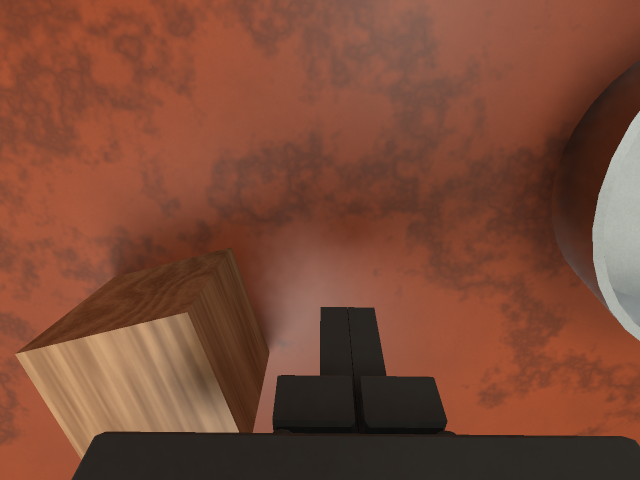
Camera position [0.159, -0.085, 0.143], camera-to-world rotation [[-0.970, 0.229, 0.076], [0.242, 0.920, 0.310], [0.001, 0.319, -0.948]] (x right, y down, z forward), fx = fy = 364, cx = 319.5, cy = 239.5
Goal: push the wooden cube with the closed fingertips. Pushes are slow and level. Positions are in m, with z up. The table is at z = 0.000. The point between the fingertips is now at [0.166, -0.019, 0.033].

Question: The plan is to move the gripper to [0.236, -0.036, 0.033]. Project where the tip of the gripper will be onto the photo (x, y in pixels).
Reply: [136, 320]

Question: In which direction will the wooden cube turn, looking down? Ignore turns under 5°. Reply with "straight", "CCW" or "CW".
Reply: CCW
